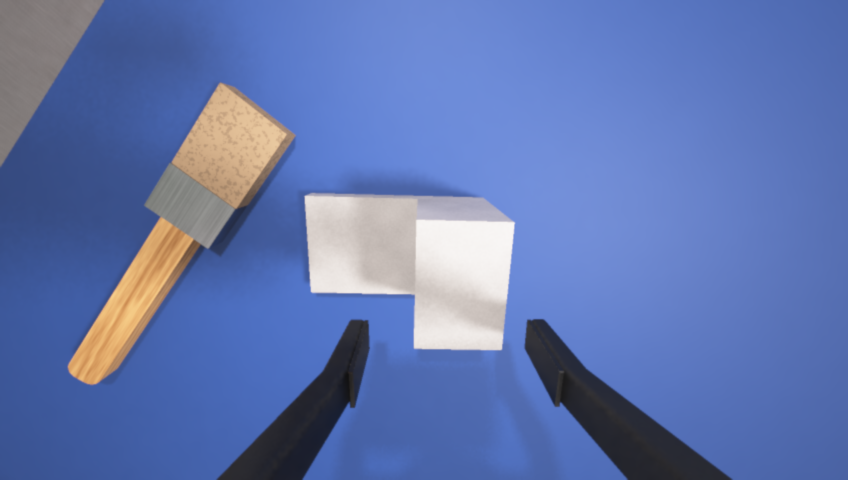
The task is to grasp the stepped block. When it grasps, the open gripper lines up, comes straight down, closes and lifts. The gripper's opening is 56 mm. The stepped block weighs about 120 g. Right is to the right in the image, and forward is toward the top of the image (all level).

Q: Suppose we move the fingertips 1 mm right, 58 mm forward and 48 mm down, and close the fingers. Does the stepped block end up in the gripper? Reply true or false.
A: false

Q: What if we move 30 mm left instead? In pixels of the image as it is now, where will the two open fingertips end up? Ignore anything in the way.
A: [286, 334] and [442, 334]

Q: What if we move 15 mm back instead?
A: [371, 369] and [522, 369]

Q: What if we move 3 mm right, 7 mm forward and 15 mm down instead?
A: [380, 297] and [522, 297]

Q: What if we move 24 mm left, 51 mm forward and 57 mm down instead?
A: [332, 176] and [448, 177]

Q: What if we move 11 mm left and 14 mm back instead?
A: [339, 367] and [491, 366]

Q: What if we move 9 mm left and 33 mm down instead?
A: [359, 295] and [482, 295]
